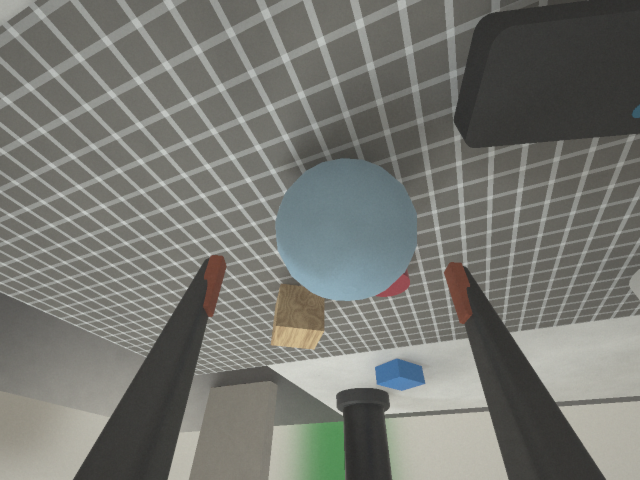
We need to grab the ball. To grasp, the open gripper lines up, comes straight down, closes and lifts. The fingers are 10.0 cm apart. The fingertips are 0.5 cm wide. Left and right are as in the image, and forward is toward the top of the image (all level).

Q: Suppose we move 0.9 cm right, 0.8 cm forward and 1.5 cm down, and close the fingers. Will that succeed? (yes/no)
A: yes

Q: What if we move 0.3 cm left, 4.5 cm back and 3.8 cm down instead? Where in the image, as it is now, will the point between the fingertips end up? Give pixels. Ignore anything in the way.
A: (327, 258)

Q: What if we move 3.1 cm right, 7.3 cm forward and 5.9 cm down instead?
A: (417, 36)
